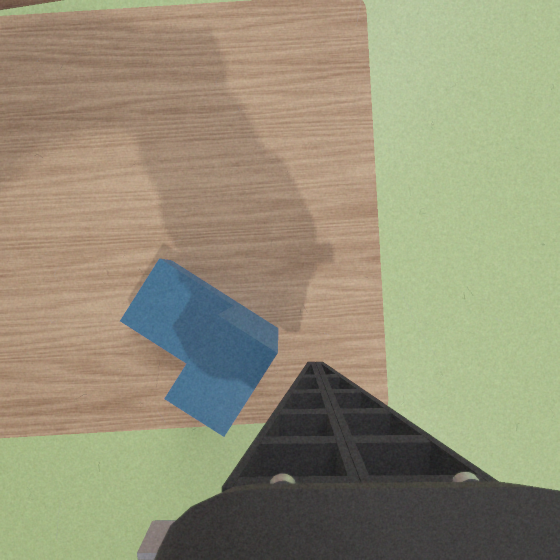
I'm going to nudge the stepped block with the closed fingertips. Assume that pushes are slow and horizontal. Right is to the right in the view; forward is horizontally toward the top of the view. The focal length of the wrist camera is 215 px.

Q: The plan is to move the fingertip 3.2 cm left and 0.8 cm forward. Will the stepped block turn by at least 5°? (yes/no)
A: no
